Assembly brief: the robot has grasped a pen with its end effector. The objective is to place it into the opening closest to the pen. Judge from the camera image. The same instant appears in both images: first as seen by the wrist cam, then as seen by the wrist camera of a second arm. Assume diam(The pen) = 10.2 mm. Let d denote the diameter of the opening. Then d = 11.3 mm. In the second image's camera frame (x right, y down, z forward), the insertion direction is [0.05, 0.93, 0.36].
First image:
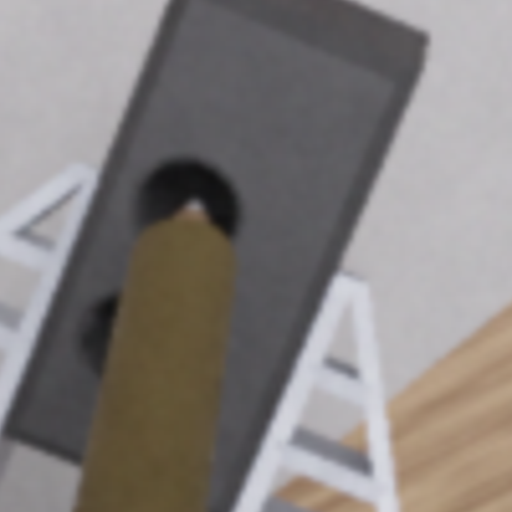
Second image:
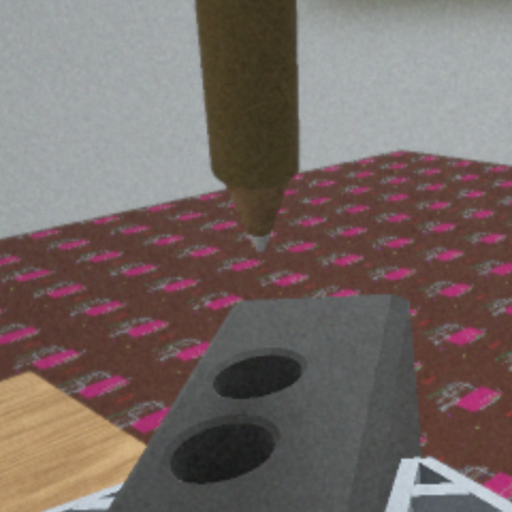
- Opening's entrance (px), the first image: (185, 212)
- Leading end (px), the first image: (194, 206)
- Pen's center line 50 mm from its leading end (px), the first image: (143, 490)
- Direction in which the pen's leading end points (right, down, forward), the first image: [-0.04, -0.51, 0.86]
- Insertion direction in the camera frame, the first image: [0.00, -0.23, 0.97]
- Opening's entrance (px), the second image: (257, 371)
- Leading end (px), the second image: (260, 249)
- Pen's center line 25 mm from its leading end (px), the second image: (250, 68)
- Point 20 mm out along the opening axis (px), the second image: (233, 227)
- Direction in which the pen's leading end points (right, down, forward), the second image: [-0.11, 0.80, 0.59]
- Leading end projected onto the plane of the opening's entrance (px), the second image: (276, 355)
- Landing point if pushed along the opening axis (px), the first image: (213, 185)
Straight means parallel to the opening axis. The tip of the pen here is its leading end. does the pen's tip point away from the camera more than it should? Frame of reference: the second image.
yes
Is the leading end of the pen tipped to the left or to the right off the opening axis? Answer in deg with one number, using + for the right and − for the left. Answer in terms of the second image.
-4
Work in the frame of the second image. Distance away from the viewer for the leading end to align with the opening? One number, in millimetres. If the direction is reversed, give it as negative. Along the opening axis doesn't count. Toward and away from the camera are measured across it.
-3.3
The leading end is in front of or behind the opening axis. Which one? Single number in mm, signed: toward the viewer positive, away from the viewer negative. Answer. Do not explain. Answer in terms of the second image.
-3.3
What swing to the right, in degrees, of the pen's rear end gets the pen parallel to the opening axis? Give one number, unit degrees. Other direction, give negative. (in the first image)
-2
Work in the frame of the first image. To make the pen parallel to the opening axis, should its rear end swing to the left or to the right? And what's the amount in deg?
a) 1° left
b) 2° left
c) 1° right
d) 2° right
b
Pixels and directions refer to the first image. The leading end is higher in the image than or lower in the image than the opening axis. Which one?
Higher
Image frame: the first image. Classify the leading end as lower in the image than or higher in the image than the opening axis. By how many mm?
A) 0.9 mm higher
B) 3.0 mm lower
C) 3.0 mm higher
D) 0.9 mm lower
C
